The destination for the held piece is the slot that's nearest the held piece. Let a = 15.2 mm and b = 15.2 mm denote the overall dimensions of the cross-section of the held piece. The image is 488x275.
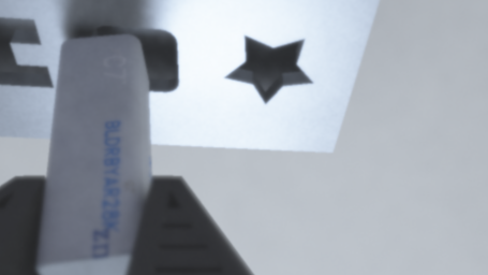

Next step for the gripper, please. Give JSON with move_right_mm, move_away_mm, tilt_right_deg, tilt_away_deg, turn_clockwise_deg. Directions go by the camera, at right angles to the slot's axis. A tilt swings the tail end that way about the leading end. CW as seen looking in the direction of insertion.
{"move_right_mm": 5.7, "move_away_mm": -2.2, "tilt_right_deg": -7, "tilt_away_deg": 2, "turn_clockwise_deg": 5}
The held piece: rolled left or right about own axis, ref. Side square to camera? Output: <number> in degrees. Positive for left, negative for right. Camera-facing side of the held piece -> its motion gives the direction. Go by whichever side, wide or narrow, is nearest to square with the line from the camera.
14
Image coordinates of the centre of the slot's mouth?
(137, 61)
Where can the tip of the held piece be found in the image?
(107, 65)
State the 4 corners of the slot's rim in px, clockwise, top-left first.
(89, 24), (177, 30), (179, 93), (102, 89)
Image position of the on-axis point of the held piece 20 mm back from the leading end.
(104, 140)
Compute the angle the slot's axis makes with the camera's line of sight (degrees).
41
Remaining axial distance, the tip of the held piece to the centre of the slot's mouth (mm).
1.2 mm
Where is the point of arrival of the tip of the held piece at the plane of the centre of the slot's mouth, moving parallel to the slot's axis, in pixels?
(107, 61)
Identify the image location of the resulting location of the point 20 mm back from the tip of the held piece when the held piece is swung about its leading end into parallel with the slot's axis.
(89, 140)
